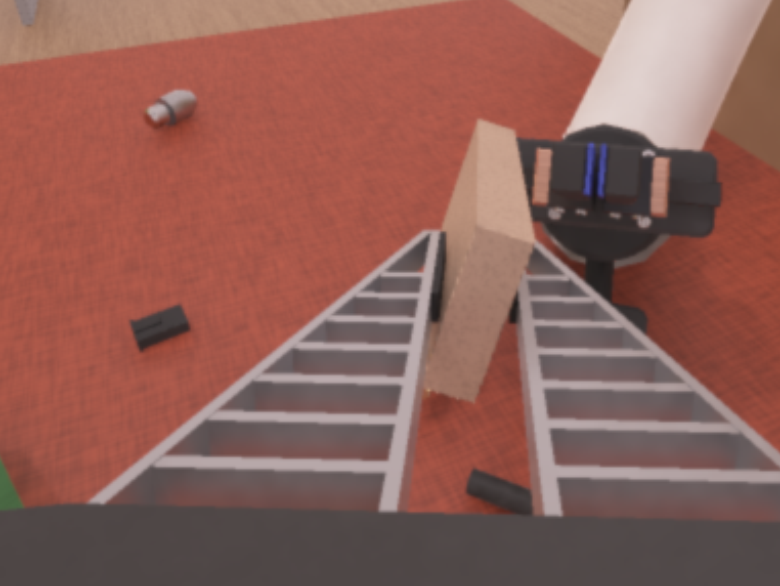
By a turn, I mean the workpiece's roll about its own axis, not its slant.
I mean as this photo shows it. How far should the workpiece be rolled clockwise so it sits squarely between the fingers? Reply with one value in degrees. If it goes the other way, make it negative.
-17
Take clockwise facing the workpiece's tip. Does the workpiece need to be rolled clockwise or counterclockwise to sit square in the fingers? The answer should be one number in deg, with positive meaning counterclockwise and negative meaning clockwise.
-17
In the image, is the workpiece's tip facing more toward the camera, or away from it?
Away
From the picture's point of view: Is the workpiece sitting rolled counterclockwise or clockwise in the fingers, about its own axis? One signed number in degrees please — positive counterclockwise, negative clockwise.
-17
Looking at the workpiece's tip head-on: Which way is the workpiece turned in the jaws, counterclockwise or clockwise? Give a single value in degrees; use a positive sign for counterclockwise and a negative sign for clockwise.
+17
